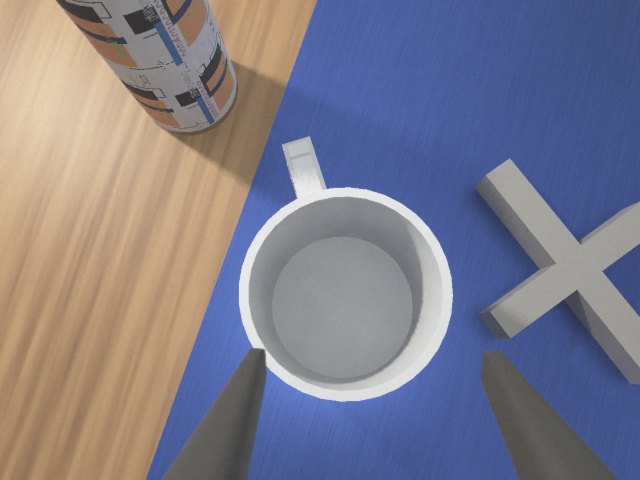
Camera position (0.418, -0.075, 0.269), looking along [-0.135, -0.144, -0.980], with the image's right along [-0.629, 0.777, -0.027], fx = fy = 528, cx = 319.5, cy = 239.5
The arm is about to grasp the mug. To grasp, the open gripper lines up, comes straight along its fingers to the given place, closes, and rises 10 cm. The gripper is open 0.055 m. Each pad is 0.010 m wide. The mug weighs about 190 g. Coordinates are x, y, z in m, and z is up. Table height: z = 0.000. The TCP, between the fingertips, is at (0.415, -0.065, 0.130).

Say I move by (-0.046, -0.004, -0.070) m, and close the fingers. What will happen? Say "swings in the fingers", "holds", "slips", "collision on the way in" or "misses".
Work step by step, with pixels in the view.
Open fingertips: (354, 259) and (493, 259)
Their height above the table: 0.060 m
Way in: clear.
The fingers overlap it by 0.026 m from their tips.
Width at the pads: 0.007 m
Once gripped, the pads press on it about 5° from head-on.
Weight: about 190 g
Center of mass: (339, 287)
The pads can hold that.
Answer: holds
